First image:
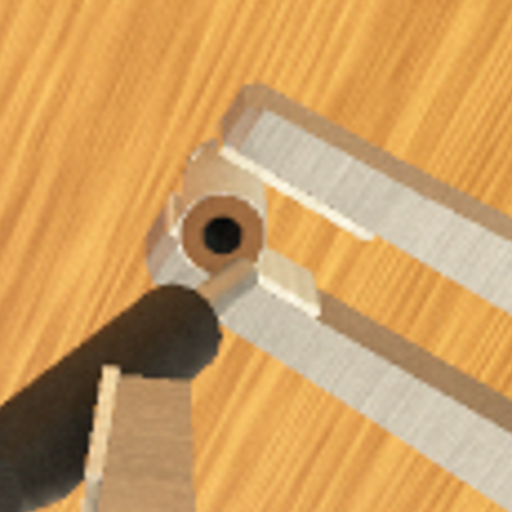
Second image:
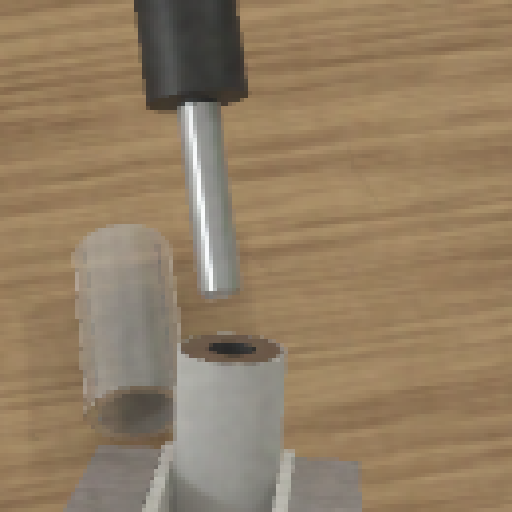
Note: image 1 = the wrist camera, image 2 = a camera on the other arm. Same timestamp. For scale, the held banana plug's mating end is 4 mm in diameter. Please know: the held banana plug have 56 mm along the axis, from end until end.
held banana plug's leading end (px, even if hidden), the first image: (243, 273)
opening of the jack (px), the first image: (222, 235)
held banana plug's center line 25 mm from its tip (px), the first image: (148, 353)
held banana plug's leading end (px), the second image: (221, 298)
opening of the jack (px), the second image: (231, 348)
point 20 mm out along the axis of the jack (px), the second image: (240, 133)
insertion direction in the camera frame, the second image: [-0.05, 0.98, 0.20]
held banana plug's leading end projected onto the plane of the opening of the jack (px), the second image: (219, 358)
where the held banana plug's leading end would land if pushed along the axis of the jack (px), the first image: (243, 256)
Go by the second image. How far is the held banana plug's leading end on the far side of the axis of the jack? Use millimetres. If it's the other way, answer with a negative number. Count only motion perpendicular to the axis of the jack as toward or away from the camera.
-3.1
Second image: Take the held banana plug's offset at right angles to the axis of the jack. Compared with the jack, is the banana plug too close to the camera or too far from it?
Too close
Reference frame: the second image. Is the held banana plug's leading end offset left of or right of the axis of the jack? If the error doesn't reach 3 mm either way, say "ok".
ok
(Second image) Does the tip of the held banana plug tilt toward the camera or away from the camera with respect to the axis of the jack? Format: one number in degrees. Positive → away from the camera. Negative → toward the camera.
-19
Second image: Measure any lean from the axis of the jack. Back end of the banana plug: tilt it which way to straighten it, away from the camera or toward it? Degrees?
Toward the camera, 19°
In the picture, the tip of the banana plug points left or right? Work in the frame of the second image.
right
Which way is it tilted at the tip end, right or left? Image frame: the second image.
right
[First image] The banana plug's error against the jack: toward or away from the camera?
Away
